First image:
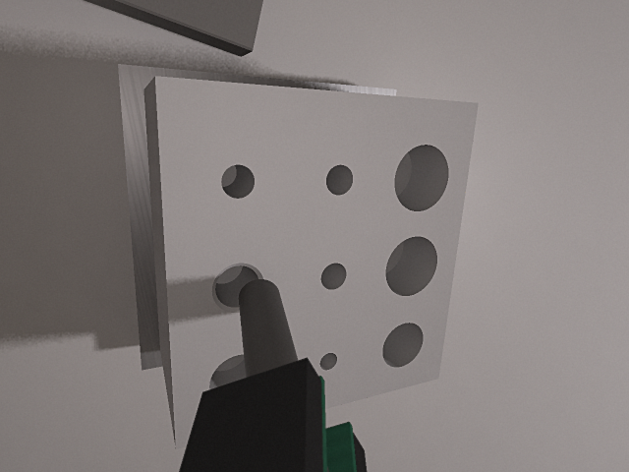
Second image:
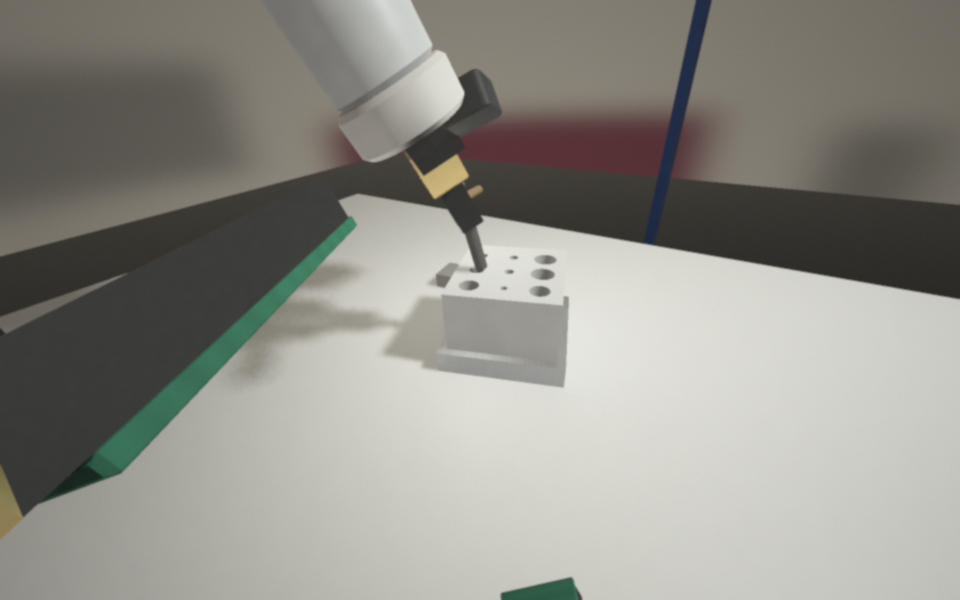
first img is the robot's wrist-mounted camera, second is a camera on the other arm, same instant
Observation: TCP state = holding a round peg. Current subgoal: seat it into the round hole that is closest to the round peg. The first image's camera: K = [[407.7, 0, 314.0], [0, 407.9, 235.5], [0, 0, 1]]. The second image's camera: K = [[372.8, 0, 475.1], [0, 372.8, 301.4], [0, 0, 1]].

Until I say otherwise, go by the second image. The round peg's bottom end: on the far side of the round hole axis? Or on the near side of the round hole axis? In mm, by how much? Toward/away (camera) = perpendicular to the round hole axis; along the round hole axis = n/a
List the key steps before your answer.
The second image: tip at [481, 267], round hole at [476, 269]
The first image: tip at [259, 297], round hole at [238, 288]
Let g be the gap along the axis, d the offset away from the second image's camera, and s the offset to the right in the second image
s ≈ 3.3 mm
In the second image it looks 1.4 mm out along the axis: 0.89 g + 0.46 d = 1.4
In the first image it looks 4.1 mm out along the axis: 0.45 g - 0.86 d + 0.25 s = 4.1
Solving: g = 2.8 mm, d = -2.3 mm
So: near side, 2.3 mm

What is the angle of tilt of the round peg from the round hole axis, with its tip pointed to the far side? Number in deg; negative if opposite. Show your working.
Tip at [481, 267]
20 mm back along its center line: [474, 242]
If it were straight, that would be at [480, 240]
The difference has a component of 0.7 px to the near side
At about 0.58 px/mm, that's 0.7 / 0.58 = 1.2 mm
Its tail end leans asin(1.2 / 20) = 3° that way, so its tip points to the far side
So: 3

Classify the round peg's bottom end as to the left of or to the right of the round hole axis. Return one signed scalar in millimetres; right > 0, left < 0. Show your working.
Tip at [481, 267], round hole at [476, 269]
Gap along the axis ≈ 2.8 mm
Pushed straight in, it lands at [481, 270]
Its miss has a component of 4.7 px right
Scale that way ≈ 1.41 px/mm
Offset = 4.7 / 1.41 = 3.3 mm
So: 3.3

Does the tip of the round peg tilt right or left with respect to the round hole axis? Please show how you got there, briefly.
Tip at [481, 267]
20 mm back along its center line: [474, 242]
If it were straight, that would be at [480, 240]
The difference has a component of 6.5 px left
At about 1.48 px/mm, that's 6.5 / 1.48 = 4.4 mm
Its tail end leans asin(4.4 / 20) = 13° that way, so its tip points right
So: right
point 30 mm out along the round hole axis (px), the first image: [287, 361]
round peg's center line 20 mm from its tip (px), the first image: [270, 356]
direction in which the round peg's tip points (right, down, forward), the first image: [-0.22, -0.38, 0.90]
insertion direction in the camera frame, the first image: [-0.41, -0.26, 0.87]
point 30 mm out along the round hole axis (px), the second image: [475, 229]
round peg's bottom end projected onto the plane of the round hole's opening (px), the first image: [255, 292]
